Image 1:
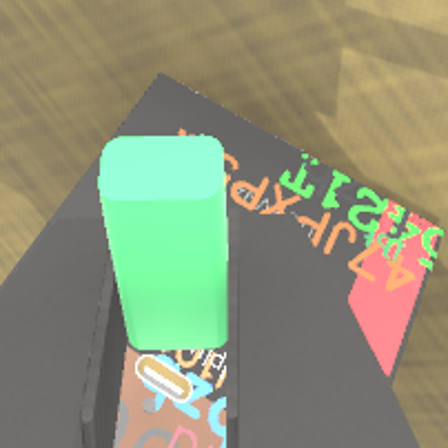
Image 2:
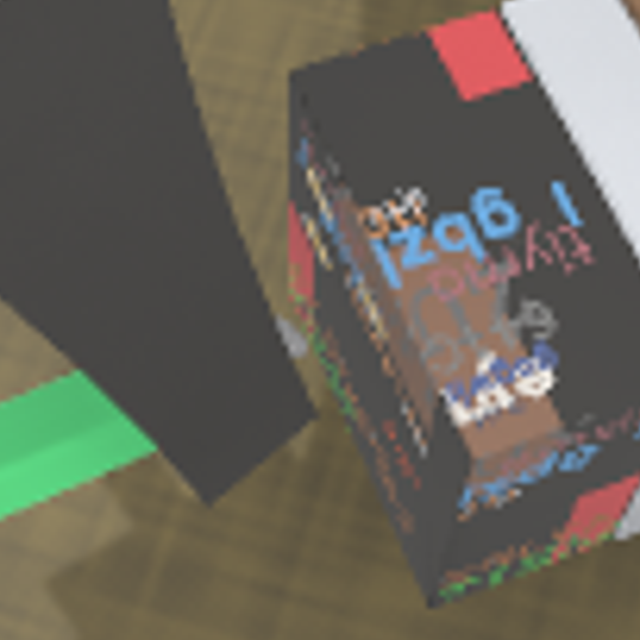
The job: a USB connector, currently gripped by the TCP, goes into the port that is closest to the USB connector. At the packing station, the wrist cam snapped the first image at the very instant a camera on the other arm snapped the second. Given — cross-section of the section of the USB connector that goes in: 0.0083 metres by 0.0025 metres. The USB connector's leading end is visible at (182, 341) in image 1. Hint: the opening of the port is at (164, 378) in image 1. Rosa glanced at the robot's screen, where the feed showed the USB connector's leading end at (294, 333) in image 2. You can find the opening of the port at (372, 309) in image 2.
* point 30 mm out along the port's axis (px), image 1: (195, 276)
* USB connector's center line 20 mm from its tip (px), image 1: (174, 277)
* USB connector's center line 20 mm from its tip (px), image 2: (160, 391)
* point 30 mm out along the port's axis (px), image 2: (159, 381)
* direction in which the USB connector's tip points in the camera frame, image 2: [0.84, -0.35, 0.42]
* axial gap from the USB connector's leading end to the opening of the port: 10.8 mm
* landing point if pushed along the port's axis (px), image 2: (369, 307)
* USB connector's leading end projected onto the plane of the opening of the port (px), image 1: (171, 375)
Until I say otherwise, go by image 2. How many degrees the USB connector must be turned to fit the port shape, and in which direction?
28° clockwise
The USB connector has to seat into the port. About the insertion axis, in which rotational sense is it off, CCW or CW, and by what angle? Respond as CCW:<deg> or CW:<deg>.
CCW:28
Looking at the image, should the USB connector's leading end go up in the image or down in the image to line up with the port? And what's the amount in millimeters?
0.3 mm down
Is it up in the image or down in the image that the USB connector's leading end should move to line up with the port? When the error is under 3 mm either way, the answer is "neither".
neither
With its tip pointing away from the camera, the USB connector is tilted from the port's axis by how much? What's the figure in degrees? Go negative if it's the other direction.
11
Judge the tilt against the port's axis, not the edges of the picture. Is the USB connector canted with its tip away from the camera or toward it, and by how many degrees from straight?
Tip away from the camera, 11°
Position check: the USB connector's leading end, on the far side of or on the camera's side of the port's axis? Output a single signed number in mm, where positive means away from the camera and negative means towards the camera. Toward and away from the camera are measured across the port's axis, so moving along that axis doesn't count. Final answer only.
1.2
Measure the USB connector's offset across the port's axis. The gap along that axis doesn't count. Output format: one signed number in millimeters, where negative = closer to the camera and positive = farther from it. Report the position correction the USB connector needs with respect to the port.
-1.2
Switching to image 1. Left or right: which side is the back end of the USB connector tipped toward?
Left
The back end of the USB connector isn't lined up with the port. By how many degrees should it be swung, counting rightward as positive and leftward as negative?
+10°
